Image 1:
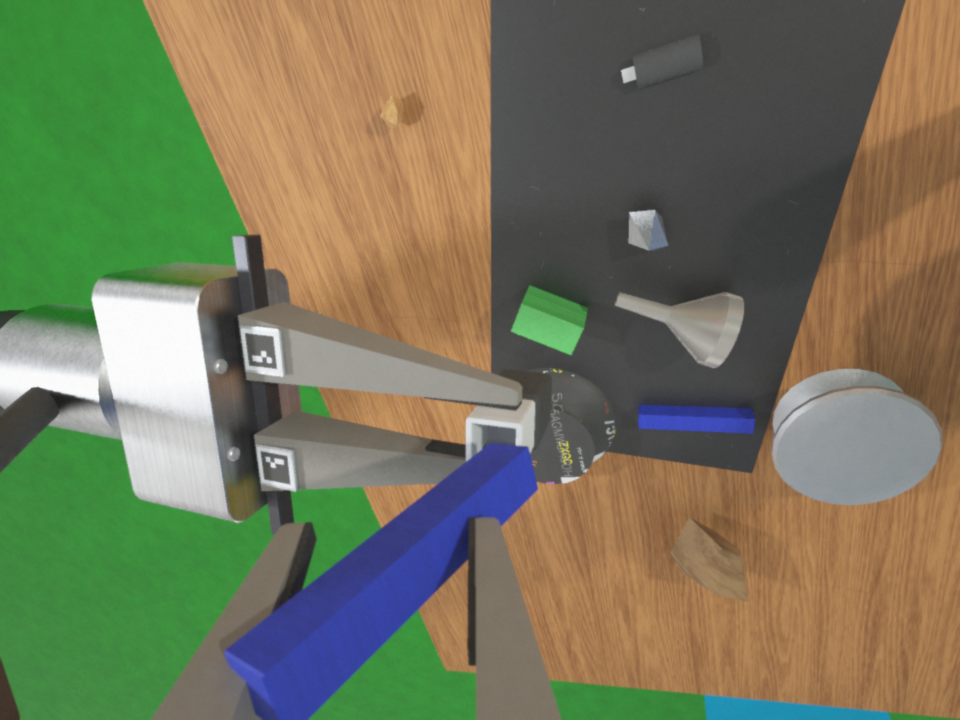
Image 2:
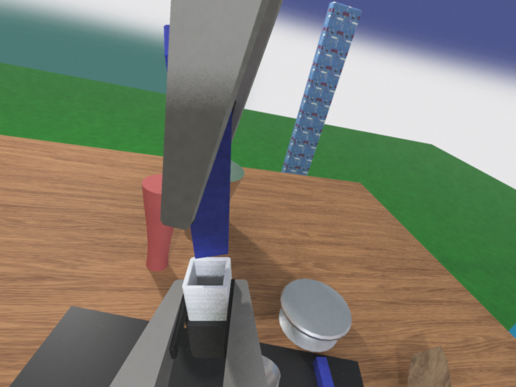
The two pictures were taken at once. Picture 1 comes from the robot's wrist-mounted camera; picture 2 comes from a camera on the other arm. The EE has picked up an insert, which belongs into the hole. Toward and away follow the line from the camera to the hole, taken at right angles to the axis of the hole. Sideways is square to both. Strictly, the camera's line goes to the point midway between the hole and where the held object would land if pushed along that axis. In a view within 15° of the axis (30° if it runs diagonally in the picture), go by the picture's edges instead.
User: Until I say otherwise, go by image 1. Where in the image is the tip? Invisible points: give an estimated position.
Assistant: (514, 464)
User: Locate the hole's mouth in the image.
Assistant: (493, 447)
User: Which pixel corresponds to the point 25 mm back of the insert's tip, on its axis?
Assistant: (462, 510)
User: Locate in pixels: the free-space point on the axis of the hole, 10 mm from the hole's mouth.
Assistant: (484, 461)
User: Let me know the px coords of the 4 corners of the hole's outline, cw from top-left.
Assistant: (471, 423), (516, 429), (515, 470), (471, 464)
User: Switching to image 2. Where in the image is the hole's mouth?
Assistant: (207, 271)
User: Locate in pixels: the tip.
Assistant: (210, 242)
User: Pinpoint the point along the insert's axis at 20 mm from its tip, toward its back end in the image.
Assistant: (208, 216)
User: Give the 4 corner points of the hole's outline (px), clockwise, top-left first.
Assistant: (194, 260), (226, 260), (222, 284), (187, 284)
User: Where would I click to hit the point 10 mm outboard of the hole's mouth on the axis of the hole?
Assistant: (205, 253)
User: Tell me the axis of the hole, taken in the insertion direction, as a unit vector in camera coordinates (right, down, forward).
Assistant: [0.00, 0.86, 0.51]
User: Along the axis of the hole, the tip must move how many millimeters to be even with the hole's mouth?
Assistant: 8 mm
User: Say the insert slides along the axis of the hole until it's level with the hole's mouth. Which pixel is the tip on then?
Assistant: (211, 257)
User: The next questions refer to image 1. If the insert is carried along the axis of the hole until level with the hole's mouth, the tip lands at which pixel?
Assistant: (521, 452)
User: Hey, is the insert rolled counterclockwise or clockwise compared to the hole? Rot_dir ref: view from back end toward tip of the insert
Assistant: Counterclockwise
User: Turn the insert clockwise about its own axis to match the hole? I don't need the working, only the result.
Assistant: Yes
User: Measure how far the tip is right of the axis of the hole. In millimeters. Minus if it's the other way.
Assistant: 8
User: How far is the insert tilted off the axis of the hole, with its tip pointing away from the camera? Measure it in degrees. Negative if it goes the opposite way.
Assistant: -13.9
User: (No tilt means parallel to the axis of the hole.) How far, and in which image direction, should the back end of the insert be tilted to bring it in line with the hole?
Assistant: 15.0° to the right
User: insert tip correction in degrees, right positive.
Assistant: -15.0
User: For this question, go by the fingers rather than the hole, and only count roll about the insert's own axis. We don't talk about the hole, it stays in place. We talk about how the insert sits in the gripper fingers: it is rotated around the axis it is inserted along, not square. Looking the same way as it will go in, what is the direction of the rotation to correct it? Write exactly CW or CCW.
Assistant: CW
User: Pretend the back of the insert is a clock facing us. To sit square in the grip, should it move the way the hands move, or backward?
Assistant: It should move the way the hands move, 14.9°.
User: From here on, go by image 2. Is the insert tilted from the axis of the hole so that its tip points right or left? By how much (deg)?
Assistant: 1.2° left
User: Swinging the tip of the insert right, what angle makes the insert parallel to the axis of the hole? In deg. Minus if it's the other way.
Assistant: 1.2
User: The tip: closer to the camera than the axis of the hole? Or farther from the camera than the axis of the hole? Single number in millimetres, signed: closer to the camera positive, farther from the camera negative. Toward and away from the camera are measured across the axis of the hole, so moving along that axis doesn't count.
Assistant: -9
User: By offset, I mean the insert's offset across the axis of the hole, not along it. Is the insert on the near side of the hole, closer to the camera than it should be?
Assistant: No
